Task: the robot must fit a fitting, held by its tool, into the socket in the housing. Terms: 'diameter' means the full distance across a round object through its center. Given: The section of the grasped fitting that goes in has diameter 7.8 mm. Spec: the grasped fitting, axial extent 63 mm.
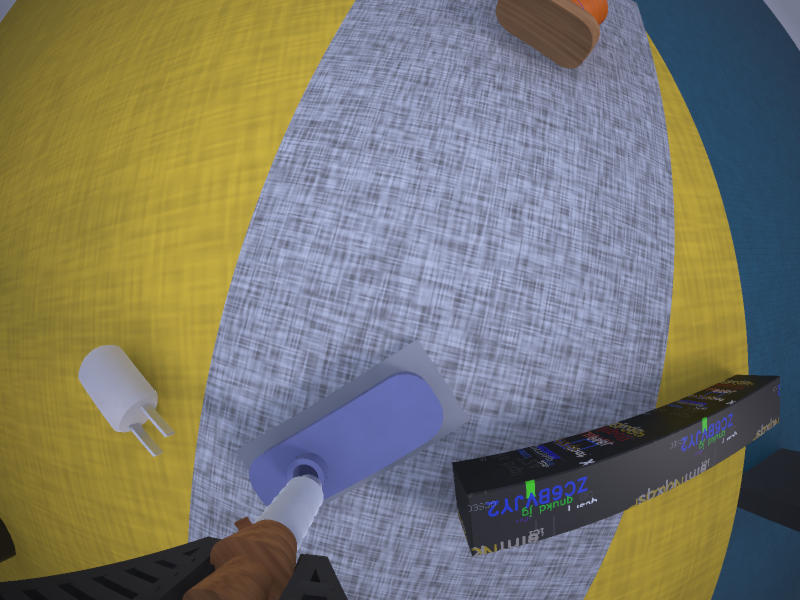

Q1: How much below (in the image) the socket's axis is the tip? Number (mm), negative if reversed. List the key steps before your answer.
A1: Tip at (309, 485), socket at (305, 476)
Gap along the axis ≈ 9.4 mm
Pushed straight in, it lands at (316, 475)
Its miss has a component of 2.1 px toward the top of the picture
Scale that way ≈ 2.7 px/mm
Offset = 2.1 / 2.7 = 0.8 mm
Final answer: -0.8

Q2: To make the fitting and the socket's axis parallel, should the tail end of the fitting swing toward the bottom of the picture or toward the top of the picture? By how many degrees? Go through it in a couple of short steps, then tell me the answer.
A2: Tip at (309, 485)
50 mm back along its center line: (248, 577)
If it were straight, that would be at (248, 577)
The difference has a component of 0.0 px toward the top of the picture
At about 4.06 px/mm, that's 0.0 / 4.06 = 0.0 mm
Its tail end leans asin(0.0 / 50) = 0° that way
Final answer: 0°

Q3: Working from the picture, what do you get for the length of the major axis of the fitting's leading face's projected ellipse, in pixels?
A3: 25 px

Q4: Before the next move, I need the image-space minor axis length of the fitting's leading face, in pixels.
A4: 21 px

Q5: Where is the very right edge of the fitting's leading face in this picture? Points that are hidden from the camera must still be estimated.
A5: (322, 486)

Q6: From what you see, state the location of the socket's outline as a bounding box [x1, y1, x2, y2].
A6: [292, 464, 318, 488]

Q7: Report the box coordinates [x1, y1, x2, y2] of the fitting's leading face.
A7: [297, 474, 322, 496]

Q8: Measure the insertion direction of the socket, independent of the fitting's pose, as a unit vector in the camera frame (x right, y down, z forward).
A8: [0.00, 0.13, 0.99]

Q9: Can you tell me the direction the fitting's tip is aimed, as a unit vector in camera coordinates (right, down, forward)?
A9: [0.00, 0.13, 0.99]

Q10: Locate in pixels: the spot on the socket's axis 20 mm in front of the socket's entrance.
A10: (287, 500)

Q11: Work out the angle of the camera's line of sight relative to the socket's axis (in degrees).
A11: 26°

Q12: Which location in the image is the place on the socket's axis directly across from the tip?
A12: (297, 486)
